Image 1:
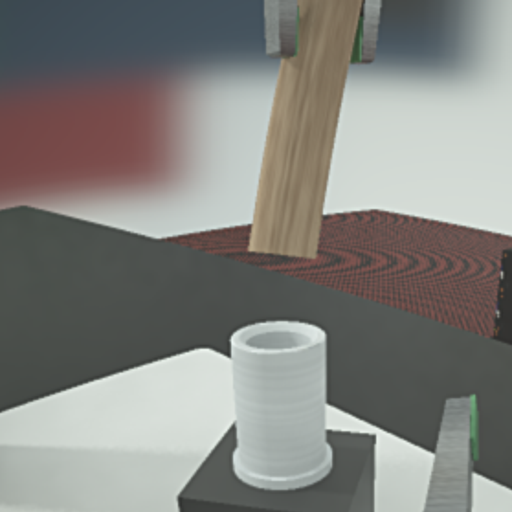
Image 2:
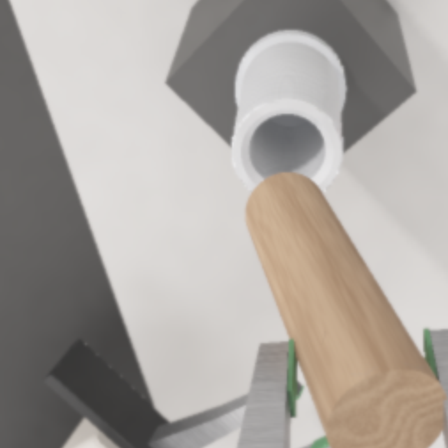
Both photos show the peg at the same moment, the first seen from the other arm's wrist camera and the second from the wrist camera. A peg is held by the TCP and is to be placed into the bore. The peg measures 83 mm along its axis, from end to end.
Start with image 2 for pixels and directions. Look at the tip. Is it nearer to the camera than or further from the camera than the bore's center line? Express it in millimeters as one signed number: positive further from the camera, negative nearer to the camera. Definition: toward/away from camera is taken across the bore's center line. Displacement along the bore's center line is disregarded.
2.3
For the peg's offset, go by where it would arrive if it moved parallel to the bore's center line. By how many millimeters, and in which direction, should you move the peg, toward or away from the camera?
2.3 mm toward the camera
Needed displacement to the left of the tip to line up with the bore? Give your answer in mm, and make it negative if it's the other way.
0.3
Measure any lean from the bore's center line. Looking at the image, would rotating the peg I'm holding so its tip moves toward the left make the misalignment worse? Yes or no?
Yes
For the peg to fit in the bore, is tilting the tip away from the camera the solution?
No
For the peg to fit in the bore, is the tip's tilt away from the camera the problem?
Yes
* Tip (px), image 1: (282, 254)
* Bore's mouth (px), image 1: (278, 335)
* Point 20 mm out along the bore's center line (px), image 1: (277, 272)
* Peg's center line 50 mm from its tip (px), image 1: (309, 89)
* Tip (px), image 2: (285, 212)
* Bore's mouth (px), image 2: (287, 154)
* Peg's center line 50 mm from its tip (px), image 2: (336, 316)
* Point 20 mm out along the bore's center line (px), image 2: (285, 192)
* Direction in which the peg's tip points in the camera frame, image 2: [-0.18, -0.58, 0.80]
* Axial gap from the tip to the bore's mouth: 25.6 mm
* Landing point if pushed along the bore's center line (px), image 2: (288, 163)
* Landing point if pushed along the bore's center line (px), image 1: (282, 337)
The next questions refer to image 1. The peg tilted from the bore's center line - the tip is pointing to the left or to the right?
Left
